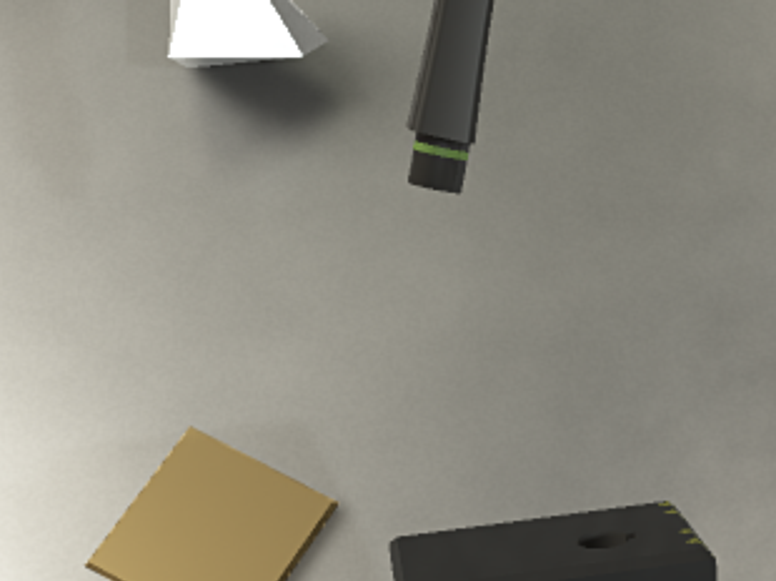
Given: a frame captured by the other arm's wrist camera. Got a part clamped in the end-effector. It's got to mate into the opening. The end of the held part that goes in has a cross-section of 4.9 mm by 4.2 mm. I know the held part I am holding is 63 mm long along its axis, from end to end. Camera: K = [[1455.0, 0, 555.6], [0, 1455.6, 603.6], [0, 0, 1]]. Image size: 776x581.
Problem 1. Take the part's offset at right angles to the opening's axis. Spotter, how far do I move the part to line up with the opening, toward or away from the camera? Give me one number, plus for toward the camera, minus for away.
+14.6 mm

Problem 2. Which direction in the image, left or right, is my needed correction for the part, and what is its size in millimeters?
Right, 12.2 mm

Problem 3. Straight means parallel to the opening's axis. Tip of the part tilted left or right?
Left

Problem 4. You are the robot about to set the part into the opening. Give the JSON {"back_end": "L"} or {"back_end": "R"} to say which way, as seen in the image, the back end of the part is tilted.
{"back_end": "R"}
